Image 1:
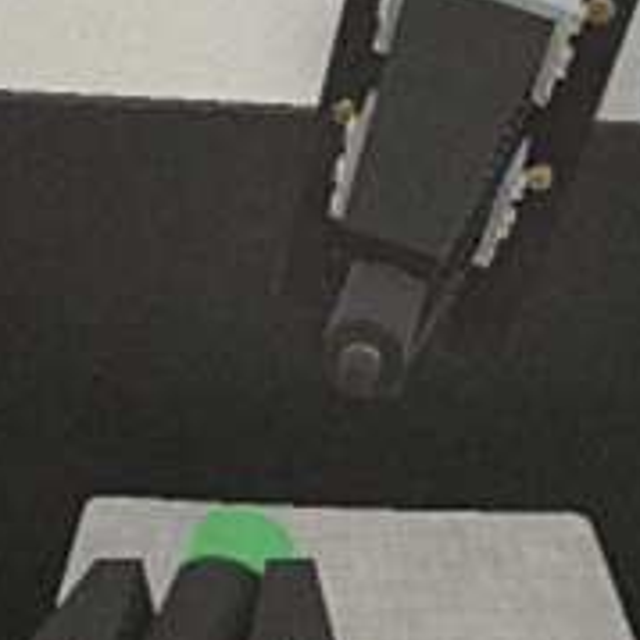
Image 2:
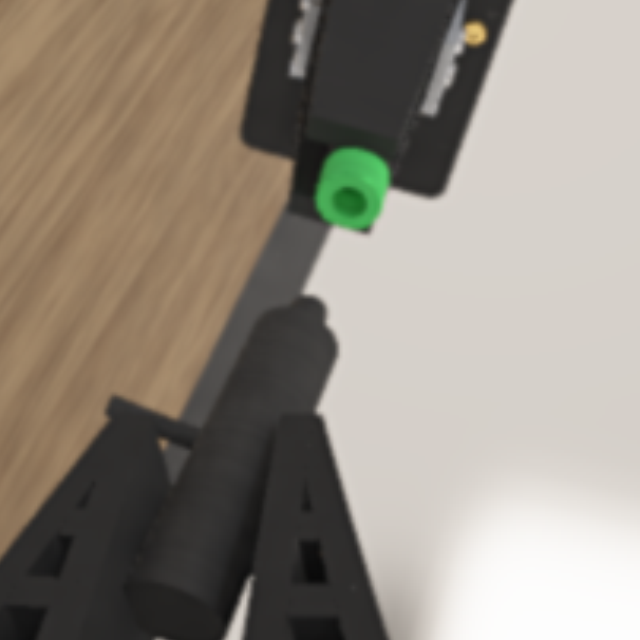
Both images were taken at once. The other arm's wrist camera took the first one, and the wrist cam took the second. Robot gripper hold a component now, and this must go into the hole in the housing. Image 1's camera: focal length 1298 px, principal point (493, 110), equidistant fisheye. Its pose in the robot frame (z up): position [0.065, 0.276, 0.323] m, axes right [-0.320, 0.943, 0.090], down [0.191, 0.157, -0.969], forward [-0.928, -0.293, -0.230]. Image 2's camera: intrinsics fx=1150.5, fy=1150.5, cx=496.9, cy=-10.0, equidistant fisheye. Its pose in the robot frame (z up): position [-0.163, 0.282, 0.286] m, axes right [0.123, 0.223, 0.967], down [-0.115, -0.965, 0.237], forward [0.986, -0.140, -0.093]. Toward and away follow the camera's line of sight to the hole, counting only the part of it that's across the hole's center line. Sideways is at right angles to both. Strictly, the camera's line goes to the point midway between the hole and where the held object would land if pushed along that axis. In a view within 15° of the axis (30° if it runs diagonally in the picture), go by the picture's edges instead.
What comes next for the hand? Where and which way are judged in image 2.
Swing the component's tail end 7 degrees to the right and 3 degrees toward the viewer, pivoting on its tip. Move the component 1.4 mm to the right and 3.9 mm away from the viewer. Then slide it straight in.
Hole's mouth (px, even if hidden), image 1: (246, 542)
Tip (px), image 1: (354, 382)
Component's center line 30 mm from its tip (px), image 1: (389, 275)
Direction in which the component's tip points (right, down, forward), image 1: [-0.05, 0.26, -0.96]
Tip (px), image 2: (311, 307)
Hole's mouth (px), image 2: (349, 202)
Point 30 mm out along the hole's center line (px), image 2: (315, 345)
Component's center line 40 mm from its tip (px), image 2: (185, 589)
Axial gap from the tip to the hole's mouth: 28.4 mm
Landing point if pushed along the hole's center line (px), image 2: (345, 175)
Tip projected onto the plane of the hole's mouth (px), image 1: (291, 558)
